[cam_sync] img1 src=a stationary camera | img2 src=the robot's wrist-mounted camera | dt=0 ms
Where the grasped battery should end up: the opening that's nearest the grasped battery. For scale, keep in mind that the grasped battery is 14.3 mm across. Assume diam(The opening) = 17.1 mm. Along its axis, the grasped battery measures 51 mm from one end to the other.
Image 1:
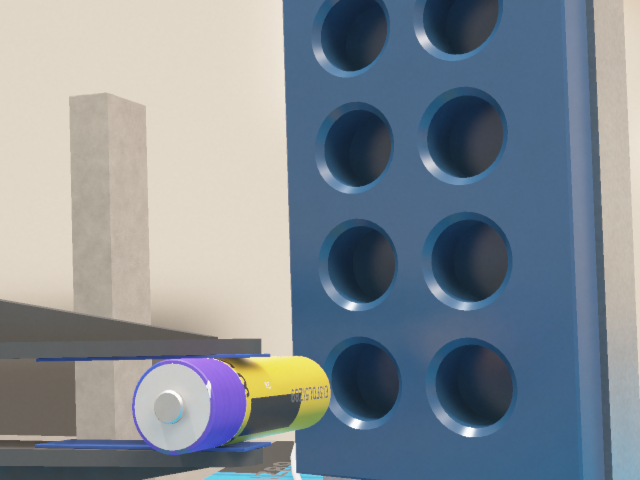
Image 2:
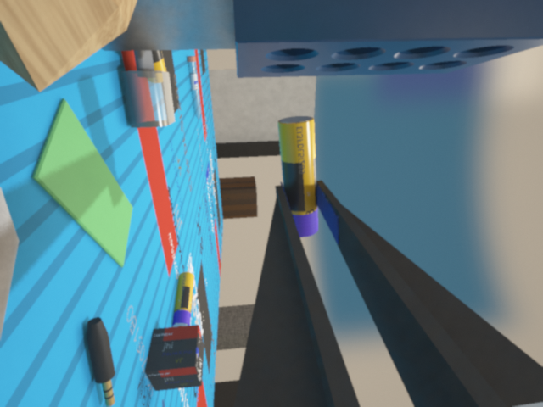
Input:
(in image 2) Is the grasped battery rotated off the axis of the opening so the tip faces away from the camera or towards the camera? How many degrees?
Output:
Towards, 12°
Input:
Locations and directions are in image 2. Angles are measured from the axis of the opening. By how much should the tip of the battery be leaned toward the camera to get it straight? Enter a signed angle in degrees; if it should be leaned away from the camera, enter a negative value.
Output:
-12°
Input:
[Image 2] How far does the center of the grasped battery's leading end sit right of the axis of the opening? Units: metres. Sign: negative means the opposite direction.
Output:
0.0008
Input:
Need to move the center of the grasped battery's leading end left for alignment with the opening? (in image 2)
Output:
Yes
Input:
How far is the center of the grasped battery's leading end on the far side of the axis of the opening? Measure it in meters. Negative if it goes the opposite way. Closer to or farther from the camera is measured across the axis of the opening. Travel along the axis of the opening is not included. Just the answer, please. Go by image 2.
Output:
-0.0007
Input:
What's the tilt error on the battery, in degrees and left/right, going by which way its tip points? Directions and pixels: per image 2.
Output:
3° left
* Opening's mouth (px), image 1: (360, 382)
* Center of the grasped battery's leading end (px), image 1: (297, 392)
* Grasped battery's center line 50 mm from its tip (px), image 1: (171, 406)
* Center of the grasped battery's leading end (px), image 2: (295, 119)
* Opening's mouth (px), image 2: (292, 55)
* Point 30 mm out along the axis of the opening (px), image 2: (293, 136)
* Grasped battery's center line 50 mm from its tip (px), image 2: (302, 229)
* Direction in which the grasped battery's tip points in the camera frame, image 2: [-0.10, -0.90, -0.42]
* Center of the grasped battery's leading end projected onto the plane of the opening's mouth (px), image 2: (294, 54)
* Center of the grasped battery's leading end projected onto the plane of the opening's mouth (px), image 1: (357, 379)
